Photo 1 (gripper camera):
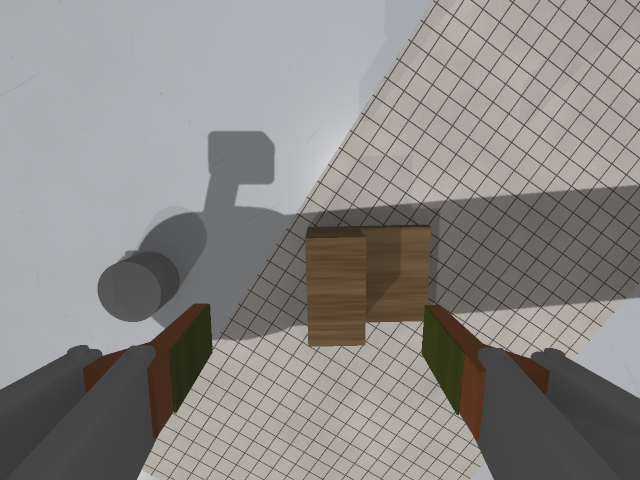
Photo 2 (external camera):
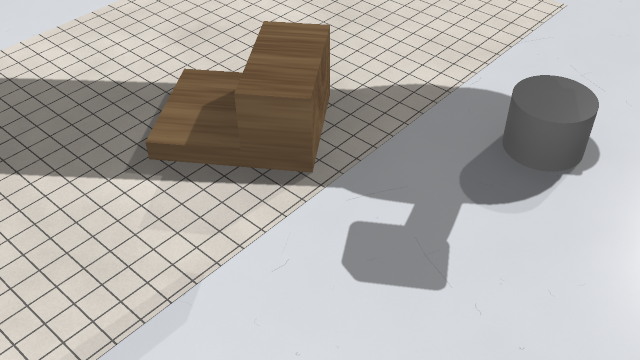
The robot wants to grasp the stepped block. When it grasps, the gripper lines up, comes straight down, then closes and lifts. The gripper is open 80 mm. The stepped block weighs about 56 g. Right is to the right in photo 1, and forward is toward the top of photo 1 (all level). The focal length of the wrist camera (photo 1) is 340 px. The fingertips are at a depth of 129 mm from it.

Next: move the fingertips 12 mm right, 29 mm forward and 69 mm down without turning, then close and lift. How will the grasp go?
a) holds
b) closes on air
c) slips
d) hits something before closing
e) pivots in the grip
a

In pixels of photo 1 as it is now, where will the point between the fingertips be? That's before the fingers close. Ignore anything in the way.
(338, 226)

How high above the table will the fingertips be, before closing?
17 mm

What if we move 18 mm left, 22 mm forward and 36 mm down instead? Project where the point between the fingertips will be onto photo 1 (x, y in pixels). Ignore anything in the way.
(278, 252)

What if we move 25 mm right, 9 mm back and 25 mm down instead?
(372, 322)

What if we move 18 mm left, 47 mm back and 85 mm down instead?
(290, 337)

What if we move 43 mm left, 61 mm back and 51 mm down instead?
(240, 391)

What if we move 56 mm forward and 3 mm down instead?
(317, 177)

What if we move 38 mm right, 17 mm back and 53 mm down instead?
(388, 313)

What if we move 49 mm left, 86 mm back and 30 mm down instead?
(221, 459)

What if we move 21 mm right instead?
(371, 328)
